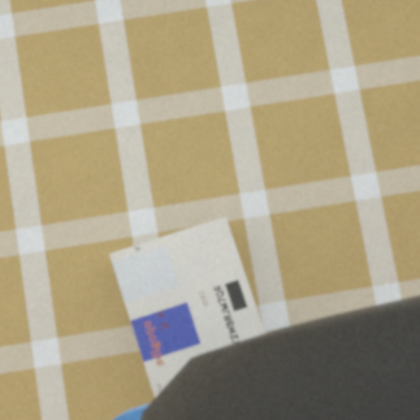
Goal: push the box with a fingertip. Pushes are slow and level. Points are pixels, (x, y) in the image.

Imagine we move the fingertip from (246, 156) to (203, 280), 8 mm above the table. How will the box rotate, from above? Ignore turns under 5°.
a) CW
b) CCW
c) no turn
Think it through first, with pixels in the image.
In the image, it goes mostly down.
The center of mass is at (192, 314).
The push's line passes through the center of mass.
Pushing down, through the center of mass, slides it with almost no turn.
Answer: c
